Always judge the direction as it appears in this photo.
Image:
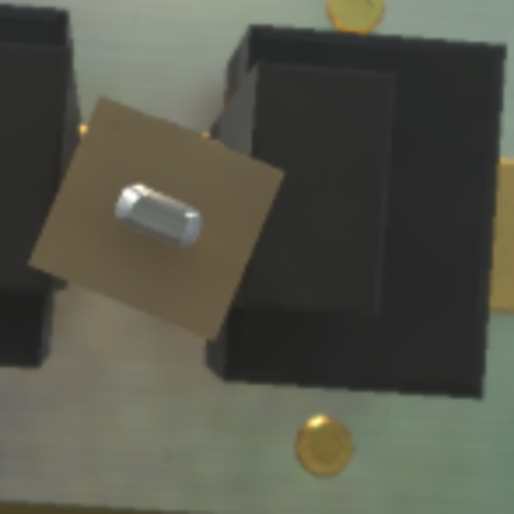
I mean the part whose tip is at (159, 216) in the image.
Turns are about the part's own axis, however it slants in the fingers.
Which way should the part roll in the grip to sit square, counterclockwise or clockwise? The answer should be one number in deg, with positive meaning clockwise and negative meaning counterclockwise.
-18
